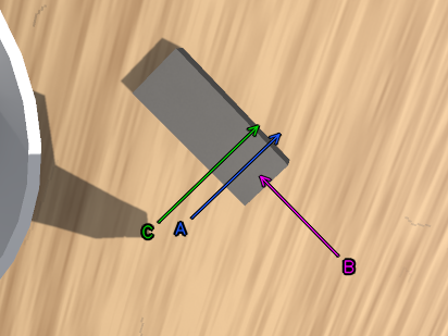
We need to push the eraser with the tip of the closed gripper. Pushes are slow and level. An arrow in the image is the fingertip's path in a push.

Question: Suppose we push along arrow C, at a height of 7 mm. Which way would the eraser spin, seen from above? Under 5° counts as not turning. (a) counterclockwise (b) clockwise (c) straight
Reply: a
